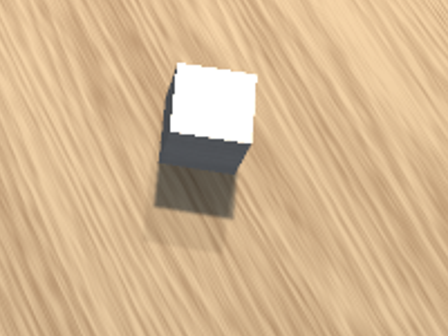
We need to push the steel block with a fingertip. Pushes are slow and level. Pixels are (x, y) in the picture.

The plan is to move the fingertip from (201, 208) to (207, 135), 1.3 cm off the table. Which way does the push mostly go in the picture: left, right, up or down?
up

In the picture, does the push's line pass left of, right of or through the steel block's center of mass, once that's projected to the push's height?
Through it

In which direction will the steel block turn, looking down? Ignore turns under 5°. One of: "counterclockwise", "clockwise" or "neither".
neither
